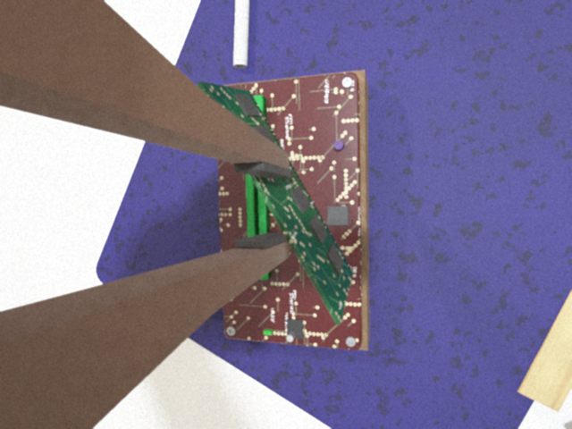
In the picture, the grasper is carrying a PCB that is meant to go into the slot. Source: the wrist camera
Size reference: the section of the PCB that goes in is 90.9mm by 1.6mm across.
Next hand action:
Tilt the PCB's back end 9 deg toward the top of the picture, pivoting on its leading end. Twist it 27 deg clockwise, as seen from its back end. Shift the PCB 2.0 mm toward the bottom of the picture and 33.8 mm further from the camera. Then slide it straight in.

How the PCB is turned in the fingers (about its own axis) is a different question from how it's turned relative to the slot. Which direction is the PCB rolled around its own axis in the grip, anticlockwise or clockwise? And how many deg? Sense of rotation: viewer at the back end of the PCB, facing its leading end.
Anticlockwise, 27 deg
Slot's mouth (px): (255, 189)
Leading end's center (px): (301, 183)
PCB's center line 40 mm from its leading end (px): (276, 202)
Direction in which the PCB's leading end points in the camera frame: [0.26, -0.23, 0.94]
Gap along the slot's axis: 33.3 mm
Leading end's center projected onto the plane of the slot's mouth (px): (316, 183)
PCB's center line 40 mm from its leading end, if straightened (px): (274, 183)
